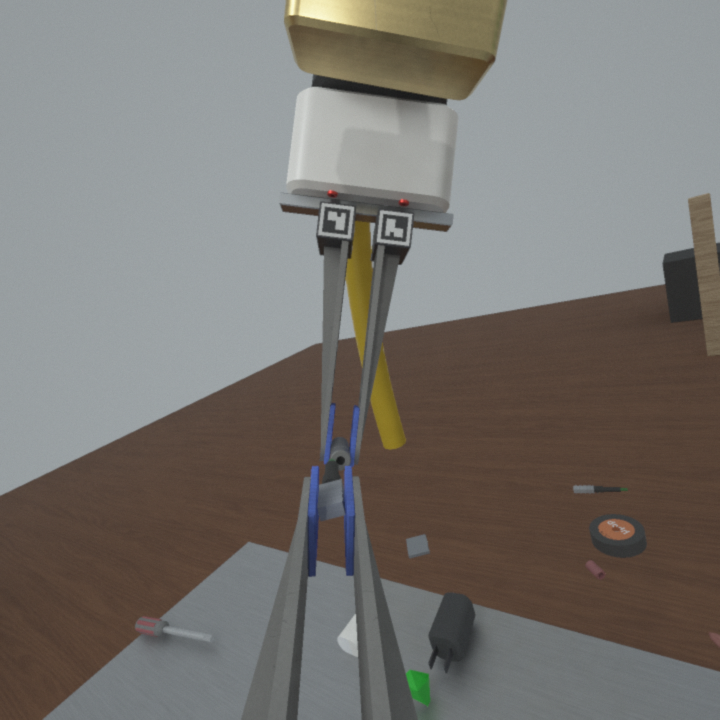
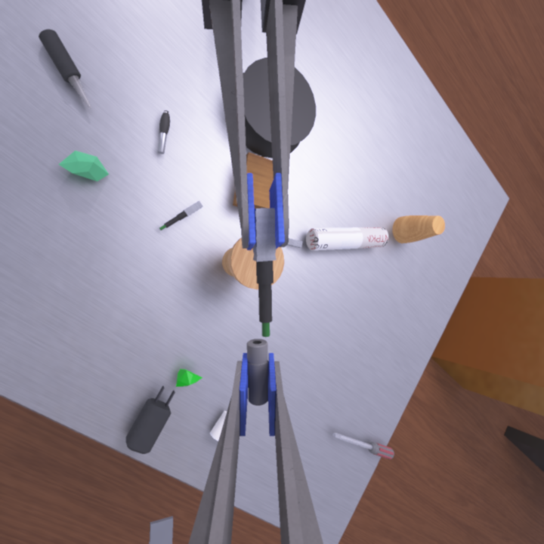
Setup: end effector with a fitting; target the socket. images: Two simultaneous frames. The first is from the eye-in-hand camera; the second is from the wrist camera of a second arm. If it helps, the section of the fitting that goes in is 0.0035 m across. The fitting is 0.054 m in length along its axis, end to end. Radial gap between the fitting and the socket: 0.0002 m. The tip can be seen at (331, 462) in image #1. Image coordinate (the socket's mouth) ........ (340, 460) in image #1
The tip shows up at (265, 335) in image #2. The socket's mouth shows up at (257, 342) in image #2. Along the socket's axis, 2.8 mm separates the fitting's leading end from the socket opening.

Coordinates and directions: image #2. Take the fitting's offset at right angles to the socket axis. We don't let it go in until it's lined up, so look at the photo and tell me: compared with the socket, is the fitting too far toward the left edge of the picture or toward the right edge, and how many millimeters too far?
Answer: Toward the right edge, 3.9 mm
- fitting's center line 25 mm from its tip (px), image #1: (331, 481)
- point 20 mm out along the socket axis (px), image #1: (341, 474)
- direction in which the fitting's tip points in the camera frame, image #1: [-0.06, -0.04, 1.00]
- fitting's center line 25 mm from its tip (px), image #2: (264, 279)
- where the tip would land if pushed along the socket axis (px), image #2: (266, 341)
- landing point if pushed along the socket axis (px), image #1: (331, 460)
